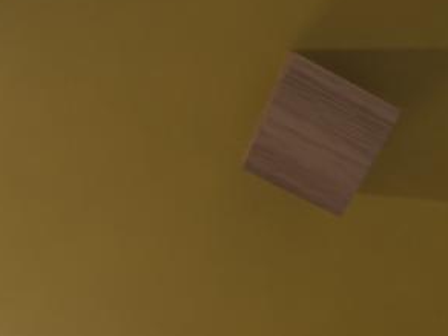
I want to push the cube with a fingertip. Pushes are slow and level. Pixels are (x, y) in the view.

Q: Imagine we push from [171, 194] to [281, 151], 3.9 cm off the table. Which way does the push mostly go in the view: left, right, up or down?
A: right

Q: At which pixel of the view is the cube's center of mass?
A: [314, 131]

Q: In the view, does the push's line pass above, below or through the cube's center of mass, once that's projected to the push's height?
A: Through it

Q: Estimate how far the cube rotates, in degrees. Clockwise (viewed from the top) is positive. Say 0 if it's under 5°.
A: 0
